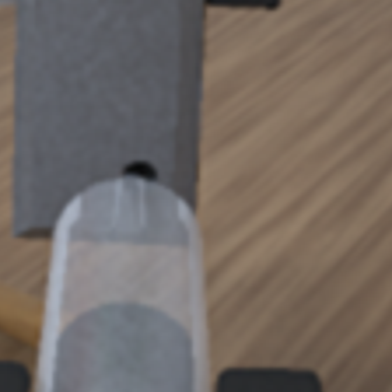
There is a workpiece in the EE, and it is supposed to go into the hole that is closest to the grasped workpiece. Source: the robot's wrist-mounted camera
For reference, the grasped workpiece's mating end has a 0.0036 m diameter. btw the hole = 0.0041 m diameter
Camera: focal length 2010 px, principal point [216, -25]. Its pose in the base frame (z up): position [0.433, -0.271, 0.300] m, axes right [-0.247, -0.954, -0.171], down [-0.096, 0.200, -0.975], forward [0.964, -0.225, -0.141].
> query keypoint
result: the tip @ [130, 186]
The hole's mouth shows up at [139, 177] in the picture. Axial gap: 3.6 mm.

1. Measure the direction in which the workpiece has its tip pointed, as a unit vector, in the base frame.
[0.96, -0.24, 0.13]
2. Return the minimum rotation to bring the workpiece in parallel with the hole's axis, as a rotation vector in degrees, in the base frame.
[1, 1, -3]
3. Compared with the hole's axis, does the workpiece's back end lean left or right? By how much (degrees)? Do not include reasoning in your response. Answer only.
Right, 3°
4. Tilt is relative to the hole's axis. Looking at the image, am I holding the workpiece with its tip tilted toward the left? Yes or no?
Yes
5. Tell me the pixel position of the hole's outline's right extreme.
[157, 181]
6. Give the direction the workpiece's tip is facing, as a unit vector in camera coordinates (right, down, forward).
[-0.03, -0.27, 0.96]
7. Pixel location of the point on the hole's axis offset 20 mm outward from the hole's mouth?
[127, 248]
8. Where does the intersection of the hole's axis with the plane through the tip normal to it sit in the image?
[137, 189]
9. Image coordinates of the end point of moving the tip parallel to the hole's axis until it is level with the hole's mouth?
[132, 174]
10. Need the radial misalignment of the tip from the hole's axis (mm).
0.9 mm
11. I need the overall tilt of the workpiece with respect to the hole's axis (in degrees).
3°
